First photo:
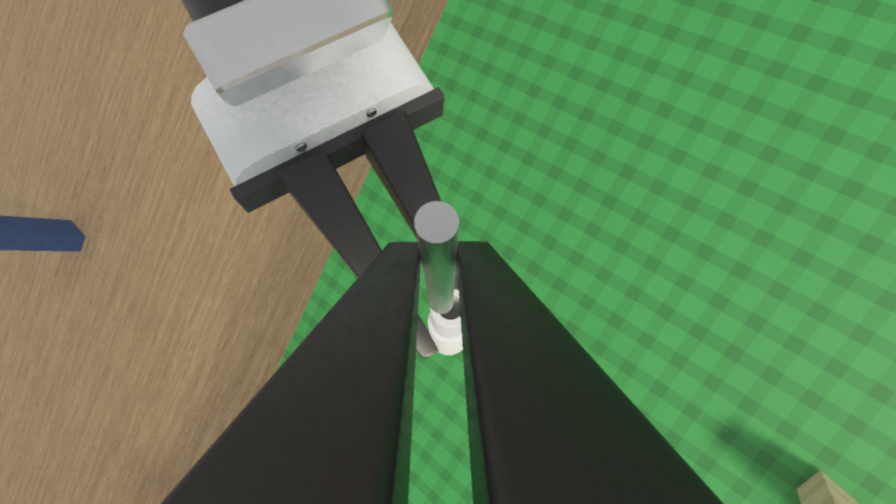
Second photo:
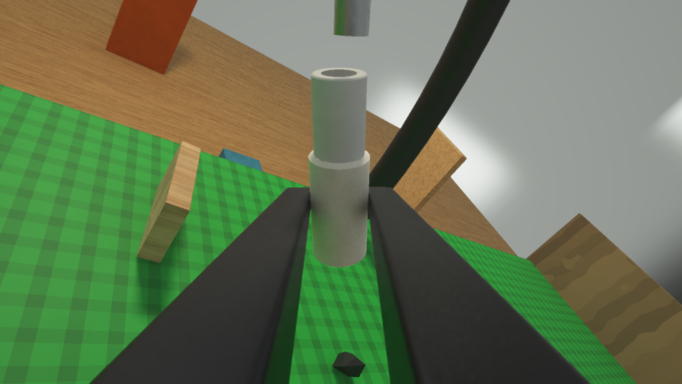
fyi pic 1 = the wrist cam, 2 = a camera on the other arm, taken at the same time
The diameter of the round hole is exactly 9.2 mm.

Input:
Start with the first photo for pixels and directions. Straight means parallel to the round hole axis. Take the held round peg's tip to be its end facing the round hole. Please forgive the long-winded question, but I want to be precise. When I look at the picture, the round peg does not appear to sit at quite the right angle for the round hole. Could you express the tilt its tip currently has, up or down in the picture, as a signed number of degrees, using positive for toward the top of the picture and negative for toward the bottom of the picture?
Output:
+4°
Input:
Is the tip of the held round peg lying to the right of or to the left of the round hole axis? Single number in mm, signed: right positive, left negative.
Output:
-3.2
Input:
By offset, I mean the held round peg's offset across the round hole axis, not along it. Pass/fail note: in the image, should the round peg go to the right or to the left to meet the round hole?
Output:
To the right
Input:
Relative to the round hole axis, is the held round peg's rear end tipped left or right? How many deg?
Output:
0 deg
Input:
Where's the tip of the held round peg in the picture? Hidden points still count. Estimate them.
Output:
[441, 301]
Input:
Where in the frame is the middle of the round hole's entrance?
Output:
[450, 307]
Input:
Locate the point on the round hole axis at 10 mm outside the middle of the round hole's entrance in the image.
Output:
[450, 300]
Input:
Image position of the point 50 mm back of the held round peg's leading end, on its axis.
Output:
[439, 263]
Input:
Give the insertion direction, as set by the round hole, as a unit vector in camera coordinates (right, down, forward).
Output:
[-0.01, 0.34, 0.94]
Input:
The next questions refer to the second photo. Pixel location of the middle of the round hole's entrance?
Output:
[339, 73]
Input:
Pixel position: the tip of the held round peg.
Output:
[351, 35]
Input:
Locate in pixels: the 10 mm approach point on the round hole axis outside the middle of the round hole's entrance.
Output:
[338, 30]
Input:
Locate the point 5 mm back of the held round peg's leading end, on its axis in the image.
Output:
[352, 11]
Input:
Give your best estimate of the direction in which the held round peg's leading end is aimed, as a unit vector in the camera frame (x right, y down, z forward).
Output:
[-0.04, 0.90, 0.44]
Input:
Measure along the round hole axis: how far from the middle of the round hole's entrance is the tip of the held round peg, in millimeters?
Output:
9.1 mm
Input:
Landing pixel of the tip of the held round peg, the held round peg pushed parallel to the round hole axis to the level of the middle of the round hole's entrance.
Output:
[350, 74]
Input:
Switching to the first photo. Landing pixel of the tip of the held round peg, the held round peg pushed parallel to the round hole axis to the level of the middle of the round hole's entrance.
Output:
[441, 308]
